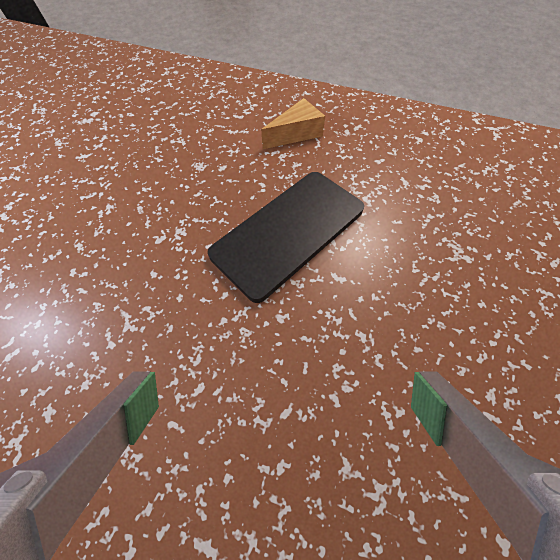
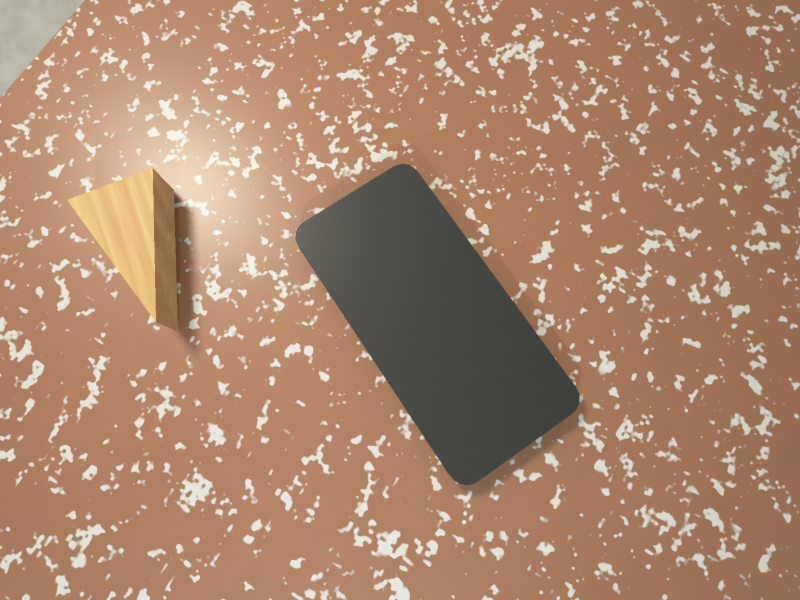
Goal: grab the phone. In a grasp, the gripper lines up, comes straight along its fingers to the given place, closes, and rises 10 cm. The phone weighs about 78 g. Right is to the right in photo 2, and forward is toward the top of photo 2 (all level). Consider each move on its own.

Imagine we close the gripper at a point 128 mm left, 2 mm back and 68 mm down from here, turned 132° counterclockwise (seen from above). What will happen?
The fingers miss it, and close on air.

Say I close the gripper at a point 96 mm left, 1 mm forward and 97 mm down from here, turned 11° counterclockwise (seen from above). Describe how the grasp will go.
It slips out of the fingers as they lift.
